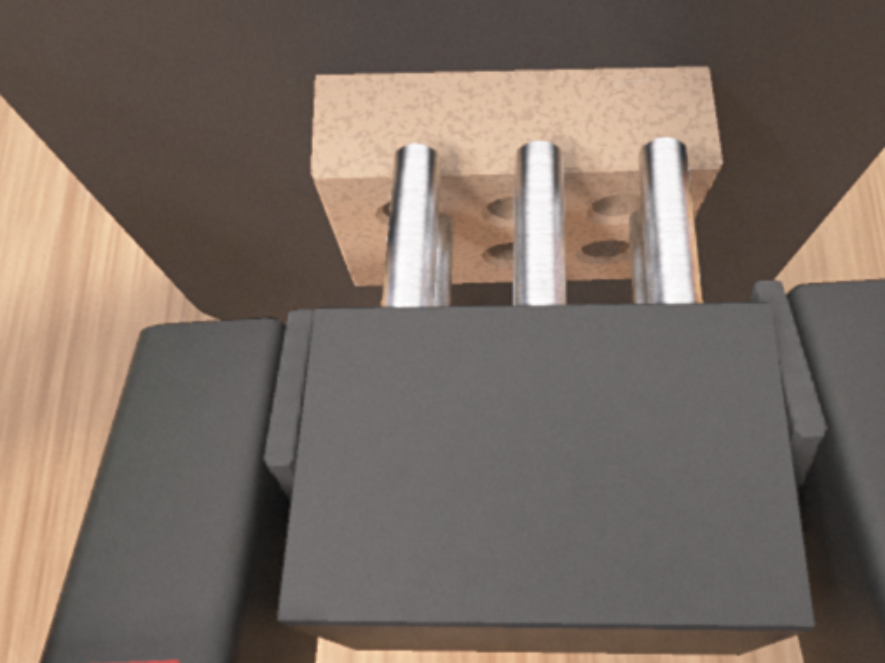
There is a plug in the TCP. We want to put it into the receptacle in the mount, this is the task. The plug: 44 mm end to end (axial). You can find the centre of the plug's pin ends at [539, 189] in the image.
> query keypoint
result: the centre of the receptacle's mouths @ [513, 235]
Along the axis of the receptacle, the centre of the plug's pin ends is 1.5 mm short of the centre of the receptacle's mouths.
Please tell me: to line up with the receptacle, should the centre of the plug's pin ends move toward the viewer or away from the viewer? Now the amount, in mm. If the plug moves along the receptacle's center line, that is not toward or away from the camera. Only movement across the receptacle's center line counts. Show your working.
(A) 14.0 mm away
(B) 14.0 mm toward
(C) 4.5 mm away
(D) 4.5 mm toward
Tip at [539, 189], receptacle at [513, 235]
Gap along the axis ≈ 1.5 mm
Pushed straight in, it lands at [539, 177]
Its miss has a component of 56.3 px toward the viewer
Scale that way ≈ 4.03 px/mm
Offset = 56.3 / 4.03 = 14.0 mm
Final answer: A

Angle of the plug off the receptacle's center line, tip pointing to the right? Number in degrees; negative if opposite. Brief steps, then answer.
Tip at [539, 189]
30 mm back along its center line: [541, 472]
If it were straight, that would be at [556, 479]
The difference has a component of 14.7 px to the left
At about 11.04 px/mm, that's 14.7 / 11.04 = 1.3 mm
Its back end leans asin(1.3 / 30) = 2° that way, so its tip points to the right
Final answer: +2

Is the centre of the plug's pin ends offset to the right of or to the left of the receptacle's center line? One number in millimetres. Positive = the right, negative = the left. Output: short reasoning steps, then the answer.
Tip at [539, 189], receptacle at [513, 235]
Gap along the axis ≈ 1.5 mm
Pushed straight in, it lands at [539, 177]
Its miss has a component of 28.4 px to the right
Scale that way ≈ 8.88 px/mm
Offset = 28.4 / 8.88 = 3.2 mm
Final answer: +3.2

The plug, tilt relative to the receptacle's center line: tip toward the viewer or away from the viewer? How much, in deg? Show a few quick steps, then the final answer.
If it were straight, the plug would be seen about 62° from end-on
It's seen about 56° from end-on
Its back end leans 62 - 56 = 6° toward the viewer, so its tip points away from the viewer
Final answer: 6° away

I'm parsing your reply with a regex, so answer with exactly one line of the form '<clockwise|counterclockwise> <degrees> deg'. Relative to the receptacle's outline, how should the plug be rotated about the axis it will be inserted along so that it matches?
clockwise 4 deg

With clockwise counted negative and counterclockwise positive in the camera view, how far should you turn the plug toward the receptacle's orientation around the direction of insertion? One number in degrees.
-4°

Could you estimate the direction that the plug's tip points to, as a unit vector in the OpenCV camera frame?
[0.02, -0.90, 0.43]

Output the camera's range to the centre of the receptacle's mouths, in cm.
10.3 cm

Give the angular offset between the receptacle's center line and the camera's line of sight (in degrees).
65

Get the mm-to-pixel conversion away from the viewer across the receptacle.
3.5
